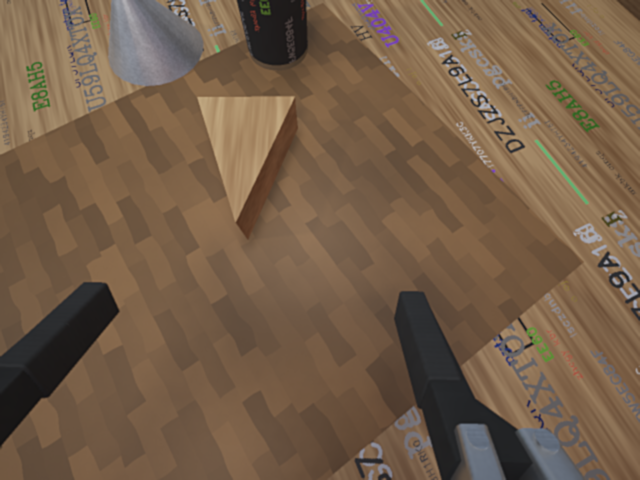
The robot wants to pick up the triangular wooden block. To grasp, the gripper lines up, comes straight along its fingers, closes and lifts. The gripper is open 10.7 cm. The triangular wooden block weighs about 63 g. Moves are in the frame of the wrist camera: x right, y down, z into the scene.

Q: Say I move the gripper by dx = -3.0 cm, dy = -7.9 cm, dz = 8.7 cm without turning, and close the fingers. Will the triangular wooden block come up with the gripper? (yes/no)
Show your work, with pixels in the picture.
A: Open fingertips: (160, 155) and (318, 159)
Their height above the table: 2.4 cm
Way in: clear.
The fingers overlap it by 2.0 cm from their tips.
Width at the pads: 3.8 cm
Once gripped, the pads press on it about 20° from head-on.
Weight: about 63 g
Center of mass: (248, 149)
The pads can hold that.
Answer: yes

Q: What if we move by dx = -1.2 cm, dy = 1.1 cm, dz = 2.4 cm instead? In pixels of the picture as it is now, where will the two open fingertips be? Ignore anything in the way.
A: (126, 311) and (357, 317)

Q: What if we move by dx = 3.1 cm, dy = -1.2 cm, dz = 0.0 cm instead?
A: (197, 264) and (479, 272)

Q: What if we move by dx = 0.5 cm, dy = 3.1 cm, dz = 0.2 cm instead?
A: (130, 375) and (406, 383)

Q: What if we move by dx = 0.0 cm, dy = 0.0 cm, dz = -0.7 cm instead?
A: (100, 301) and (401, 309)

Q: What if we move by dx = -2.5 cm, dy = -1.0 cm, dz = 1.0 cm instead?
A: (71, 269) and (328, 276)

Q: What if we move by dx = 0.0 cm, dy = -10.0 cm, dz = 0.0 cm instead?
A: (114, 35) and (396, 42)

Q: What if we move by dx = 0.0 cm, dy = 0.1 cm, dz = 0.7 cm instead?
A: (127, 295) and (391, 303)

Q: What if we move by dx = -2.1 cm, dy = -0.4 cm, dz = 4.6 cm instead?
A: (134, 273) and (334, 279)
